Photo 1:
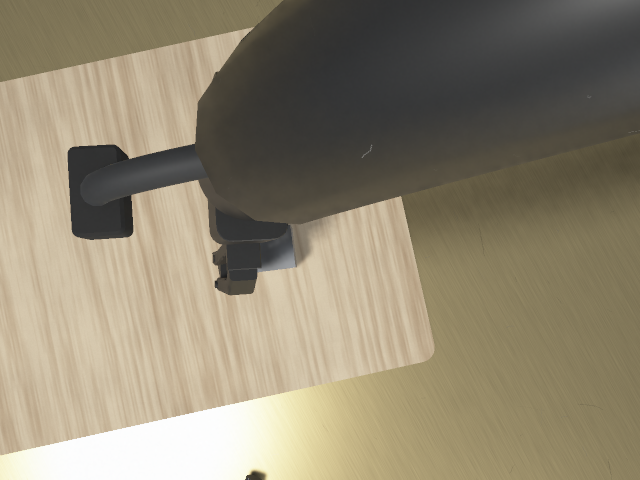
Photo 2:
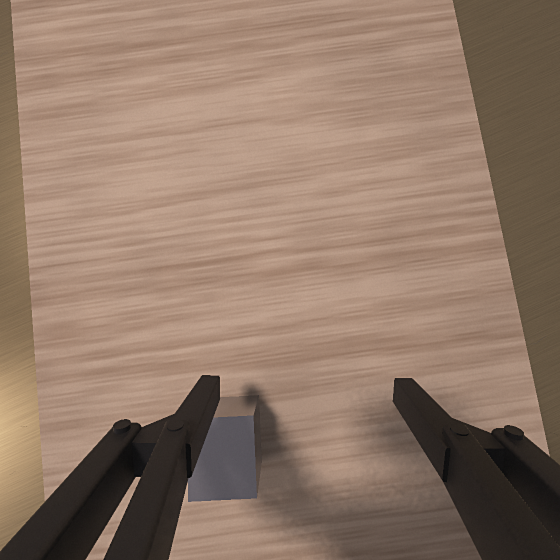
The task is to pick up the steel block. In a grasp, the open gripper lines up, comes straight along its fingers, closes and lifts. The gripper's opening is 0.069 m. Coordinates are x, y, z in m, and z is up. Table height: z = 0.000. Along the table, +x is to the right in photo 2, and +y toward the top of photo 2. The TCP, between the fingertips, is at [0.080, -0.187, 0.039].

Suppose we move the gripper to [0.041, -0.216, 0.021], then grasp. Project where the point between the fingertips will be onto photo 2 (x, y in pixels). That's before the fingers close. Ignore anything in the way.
[216, 445]

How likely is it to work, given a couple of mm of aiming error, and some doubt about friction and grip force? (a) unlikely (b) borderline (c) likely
c
